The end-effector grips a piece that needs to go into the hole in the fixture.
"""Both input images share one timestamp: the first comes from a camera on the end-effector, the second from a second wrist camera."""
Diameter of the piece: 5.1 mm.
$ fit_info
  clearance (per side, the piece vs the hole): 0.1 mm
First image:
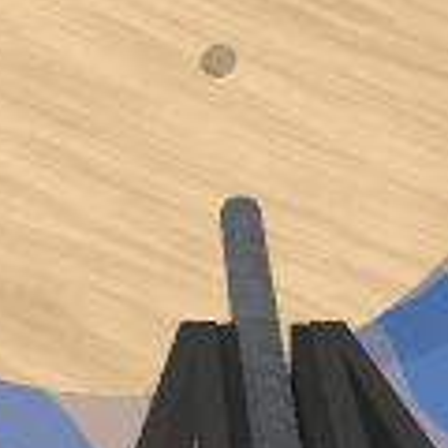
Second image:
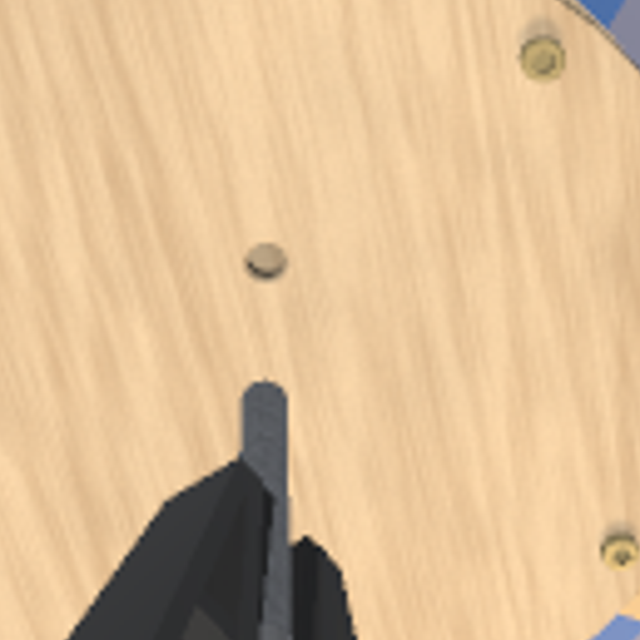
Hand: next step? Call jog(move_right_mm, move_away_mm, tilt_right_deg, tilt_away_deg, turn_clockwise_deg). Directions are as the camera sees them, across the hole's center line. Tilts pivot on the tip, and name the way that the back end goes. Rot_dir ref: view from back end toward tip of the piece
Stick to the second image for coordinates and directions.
jog(0.0, 0.1, 0, 0, 0)
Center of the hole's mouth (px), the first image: (219, 63)
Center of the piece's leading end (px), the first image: (240, 215)
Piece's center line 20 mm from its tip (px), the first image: (258, 343)
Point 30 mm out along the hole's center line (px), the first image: (235, 181)
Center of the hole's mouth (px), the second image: (267, 261)
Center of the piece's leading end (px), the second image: (264, 400)
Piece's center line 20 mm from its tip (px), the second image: (263, 505)
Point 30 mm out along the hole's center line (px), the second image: (265, 371)
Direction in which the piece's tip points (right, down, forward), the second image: [-0.07, -0.37, 0.92]
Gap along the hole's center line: 0.037 m
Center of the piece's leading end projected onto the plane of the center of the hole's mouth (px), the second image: (267, 261)
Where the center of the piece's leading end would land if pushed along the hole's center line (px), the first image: (220, 63)
